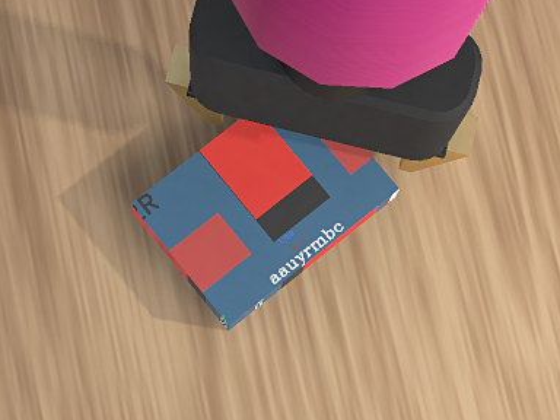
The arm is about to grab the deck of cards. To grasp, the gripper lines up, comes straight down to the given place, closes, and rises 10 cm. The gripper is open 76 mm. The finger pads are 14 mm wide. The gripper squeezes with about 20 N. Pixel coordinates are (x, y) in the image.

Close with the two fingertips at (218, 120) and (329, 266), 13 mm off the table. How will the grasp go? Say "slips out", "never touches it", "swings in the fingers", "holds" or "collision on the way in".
holds
